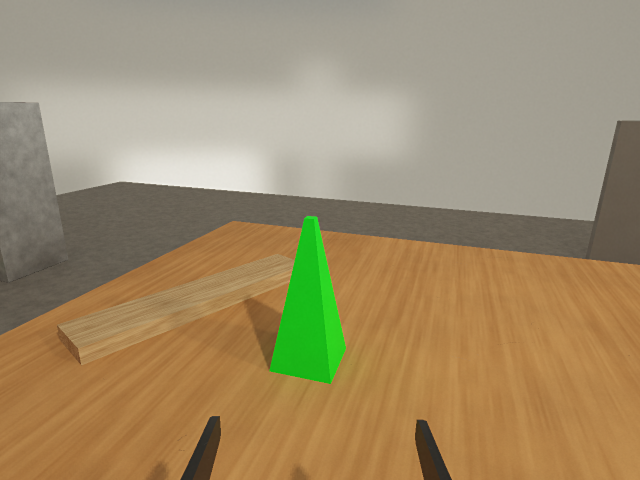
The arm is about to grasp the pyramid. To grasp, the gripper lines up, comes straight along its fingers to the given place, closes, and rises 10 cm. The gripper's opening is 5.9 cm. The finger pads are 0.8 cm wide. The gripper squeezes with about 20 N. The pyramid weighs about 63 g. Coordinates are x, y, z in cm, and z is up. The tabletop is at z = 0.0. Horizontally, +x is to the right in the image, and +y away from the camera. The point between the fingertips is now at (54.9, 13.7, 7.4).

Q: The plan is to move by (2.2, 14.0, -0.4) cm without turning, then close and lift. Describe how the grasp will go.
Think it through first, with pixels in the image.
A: Open fingertips: (307, 265) and (400, 267)
Their height above the table: 7.0 cm
Way in: a finger hits the pyramid at (307, 274).
Answer: A finger hits the pyramid on the way in.

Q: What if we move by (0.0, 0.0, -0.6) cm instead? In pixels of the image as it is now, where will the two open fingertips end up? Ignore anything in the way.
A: (221, 441) and (413, 445)
